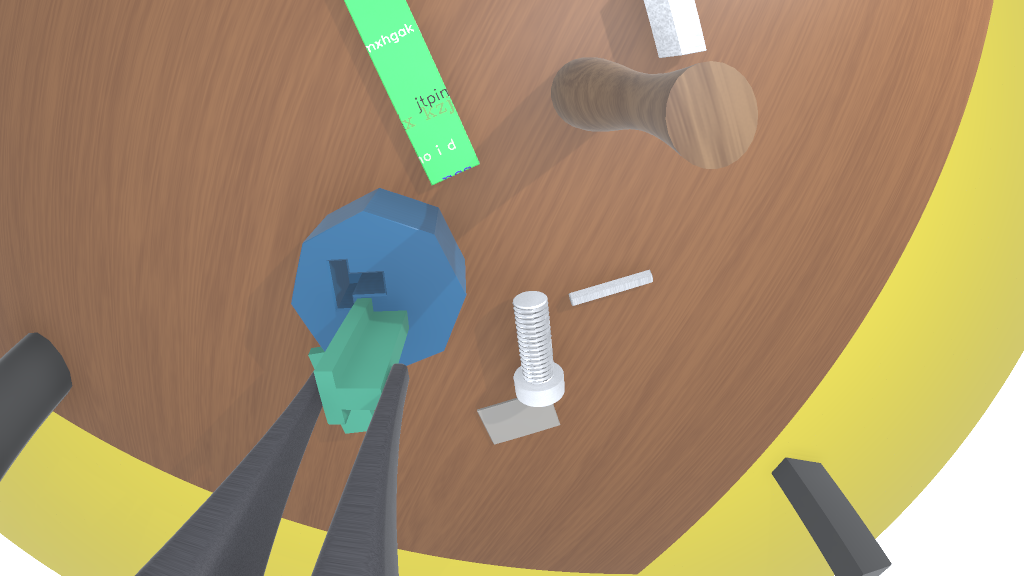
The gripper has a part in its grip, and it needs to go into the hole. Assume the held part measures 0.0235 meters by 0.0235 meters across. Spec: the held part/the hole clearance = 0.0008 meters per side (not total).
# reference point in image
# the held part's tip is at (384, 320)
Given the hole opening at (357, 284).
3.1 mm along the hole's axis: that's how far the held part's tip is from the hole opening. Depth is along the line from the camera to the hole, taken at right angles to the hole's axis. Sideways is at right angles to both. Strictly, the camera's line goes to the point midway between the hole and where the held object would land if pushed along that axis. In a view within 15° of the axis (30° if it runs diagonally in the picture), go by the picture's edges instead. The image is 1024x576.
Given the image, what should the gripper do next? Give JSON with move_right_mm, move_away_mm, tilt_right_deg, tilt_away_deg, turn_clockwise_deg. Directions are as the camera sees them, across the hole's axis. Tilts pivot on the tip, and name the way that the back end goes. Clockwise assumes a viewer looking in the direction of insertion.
{"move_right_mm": -17.6, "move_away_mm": -11.3, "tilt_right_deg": 4, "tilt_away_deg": 3, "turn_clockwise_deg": 0}
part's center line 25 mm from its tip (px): (373, 345)
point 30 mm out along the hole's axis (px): (343, 317)
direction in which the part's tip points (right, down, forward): [-0.07, -0.37, 0.93]
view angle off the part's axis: 29°
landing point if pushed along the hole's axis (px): (385, 316)
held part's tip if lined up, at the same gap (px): (356, 287)
